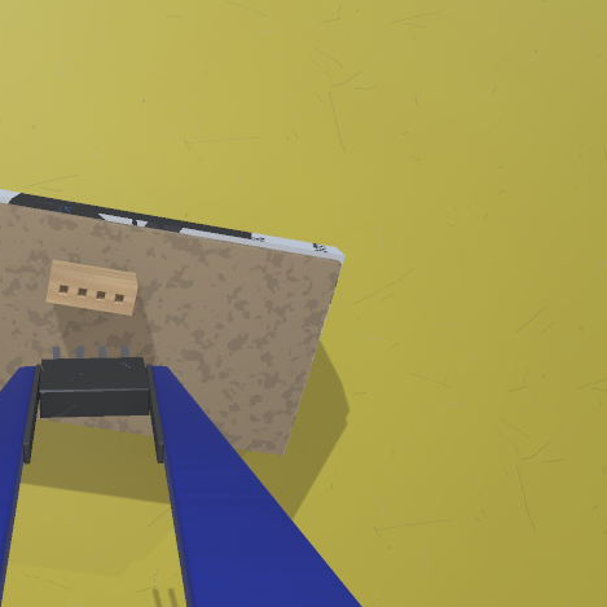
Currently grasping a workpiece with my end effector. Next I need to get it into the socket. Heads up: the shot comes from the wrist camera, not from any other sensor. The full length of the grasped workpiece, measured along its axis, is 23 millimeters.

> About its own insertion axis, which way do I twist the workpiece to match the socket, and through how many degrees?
Clockwise, through 10 degrees.

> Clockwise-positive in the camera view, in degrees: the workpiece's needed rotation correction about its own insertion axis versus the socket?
10°

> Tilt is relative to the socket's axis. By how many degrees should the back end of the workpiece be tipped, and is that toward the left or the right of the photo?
2°, toward the left.
